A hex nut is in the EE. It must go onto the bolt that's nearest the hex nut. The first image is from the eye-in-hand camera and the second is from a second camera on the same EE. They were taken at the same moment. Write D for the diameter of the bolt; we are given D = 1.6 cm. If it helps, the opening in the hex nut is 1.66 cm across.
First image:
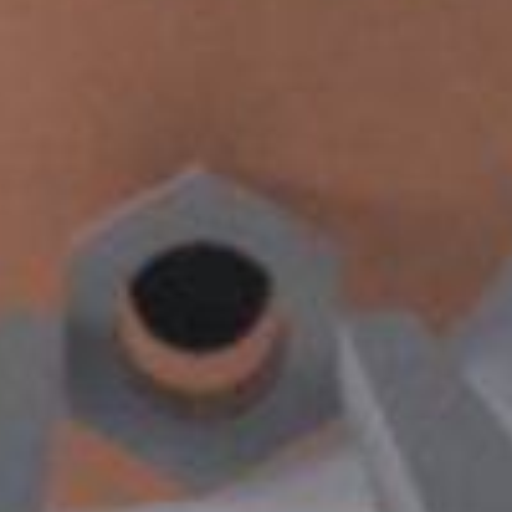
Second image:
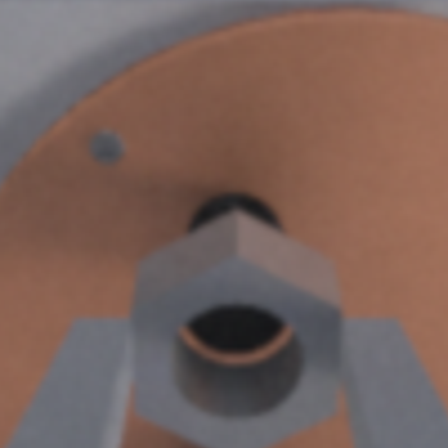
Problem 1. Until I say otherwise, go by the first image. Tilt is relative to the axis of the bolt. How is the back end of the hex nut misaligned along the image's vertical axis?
Tilted up
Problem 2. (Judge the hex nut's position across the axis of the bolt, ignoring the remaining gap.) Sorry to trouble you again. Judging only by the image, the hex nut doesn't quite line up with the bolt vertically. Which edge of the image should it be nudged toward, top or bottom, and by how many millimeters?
Top, 1 mm
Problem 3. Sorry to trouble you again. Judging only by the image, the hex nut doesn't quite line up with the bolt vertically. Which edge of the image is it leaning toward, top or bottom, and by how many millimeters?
Bottom, 1 mm
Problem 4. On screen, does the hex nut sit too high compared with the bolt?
No
